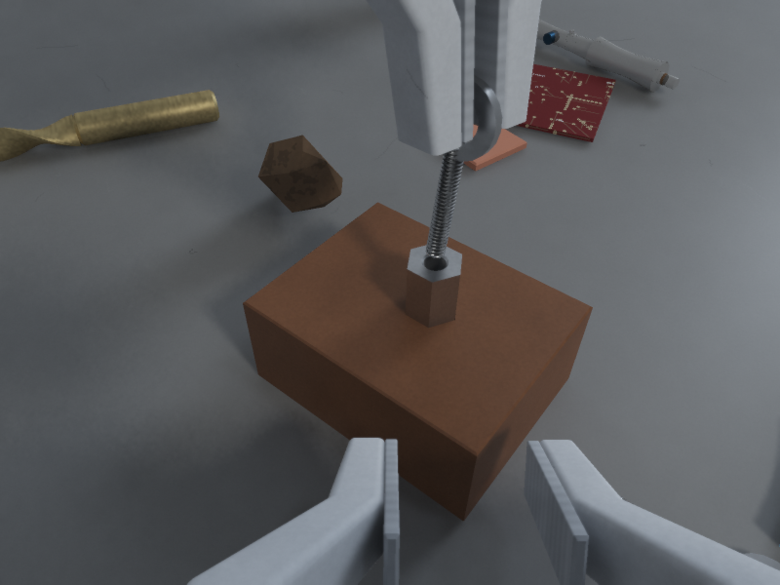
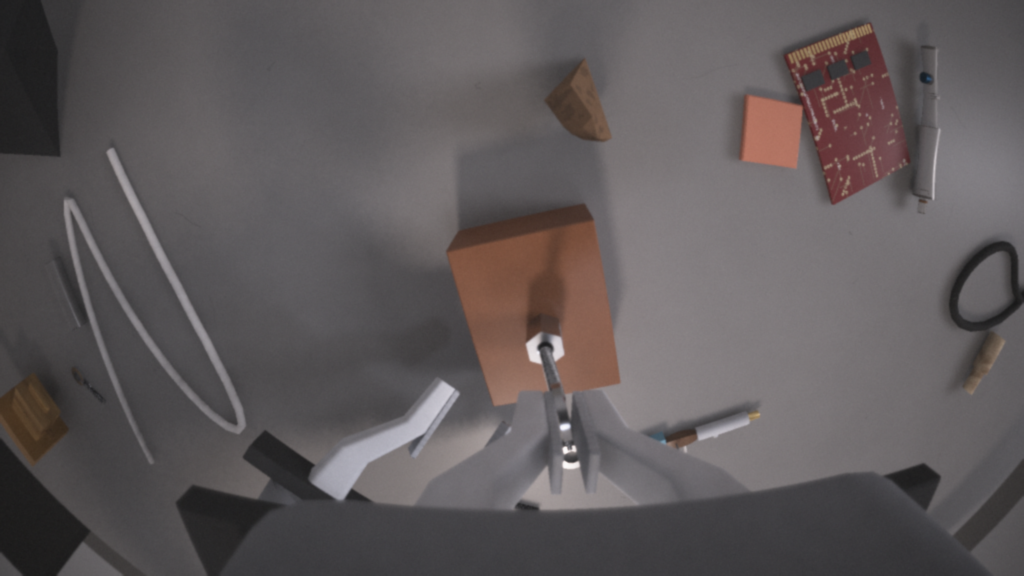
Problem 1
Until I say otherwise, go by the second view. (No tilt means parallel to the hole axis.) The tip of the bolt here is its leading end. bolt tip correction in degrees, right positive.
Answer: 7
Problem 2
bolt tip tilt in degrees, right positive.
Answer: -7
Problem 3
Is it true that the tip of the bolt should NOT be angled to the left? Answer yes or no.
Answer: yes
